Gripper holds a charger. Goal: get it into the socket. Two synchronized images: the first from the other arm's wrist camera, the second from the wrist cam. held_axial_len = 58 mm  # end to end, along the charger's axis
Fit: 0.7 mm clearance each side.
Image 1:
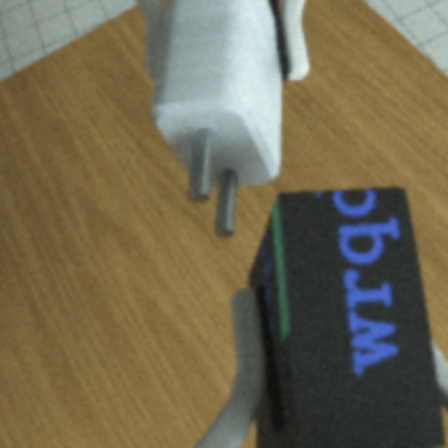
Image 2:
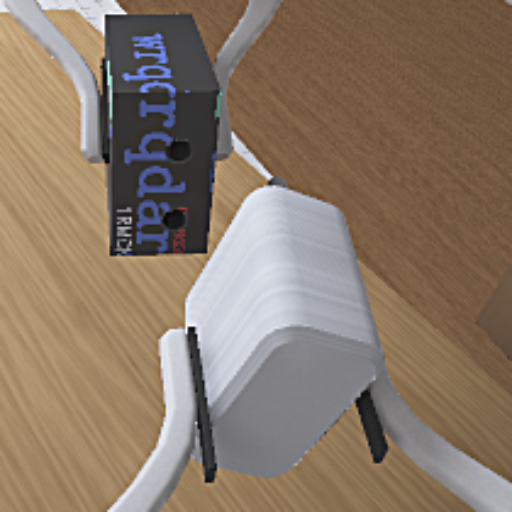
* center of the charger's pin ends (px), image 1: (211, 218)
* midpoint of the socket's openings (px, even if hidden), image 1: (300, 238)
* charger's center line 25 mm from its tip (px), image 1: (220, 118)
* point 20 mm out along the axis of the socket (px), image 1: (290, 154)
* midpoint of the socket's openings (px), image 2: (177, 187)
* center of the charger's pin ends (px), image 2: (257, 216)
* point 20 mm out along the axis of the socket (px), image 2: (187, 241)
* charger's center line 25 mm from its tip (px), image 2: (266, 289)
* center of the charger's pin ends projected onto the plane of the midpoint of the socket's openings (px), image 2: (251, 198)
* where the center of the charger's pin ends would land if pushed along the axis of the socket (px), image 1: (212, 248)
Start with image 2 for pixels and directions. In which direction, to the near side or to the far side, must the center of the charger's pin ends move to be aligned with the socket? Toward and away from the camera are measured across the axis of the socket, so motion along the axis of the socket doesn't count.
near side
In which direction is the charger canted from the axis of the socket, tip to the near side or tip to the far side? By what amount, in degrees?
3 deg to the far side
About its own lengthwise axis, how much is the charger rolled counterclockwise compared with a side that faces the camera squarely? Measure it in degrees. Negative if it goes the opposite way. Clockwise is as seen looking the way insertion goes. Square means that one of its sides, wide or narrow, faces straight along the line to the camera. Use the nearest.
-33
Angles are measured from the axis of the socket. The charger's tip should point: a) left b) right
a
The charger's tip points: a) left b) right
b
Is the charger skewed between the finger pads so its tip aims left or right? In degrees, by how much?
7 deg right
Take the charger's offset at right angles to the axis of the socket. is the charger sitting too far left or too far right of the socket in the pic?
too far right
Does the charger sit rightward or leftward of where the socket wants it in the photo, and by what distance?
Rightward, 15.7 mm
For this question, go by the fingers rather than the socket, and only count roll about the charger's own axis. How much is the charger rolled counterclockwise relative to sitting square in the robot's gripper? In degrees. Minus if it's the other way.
-21
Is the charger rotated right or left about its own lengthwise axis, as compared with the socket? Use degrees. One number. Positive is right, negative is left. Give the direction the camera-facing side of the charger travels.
+21
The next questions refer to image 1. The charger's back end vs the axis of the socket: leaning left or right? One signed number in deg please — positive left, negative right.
-7
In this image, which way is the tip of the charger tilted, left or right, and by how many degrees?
Left, 7 degrees
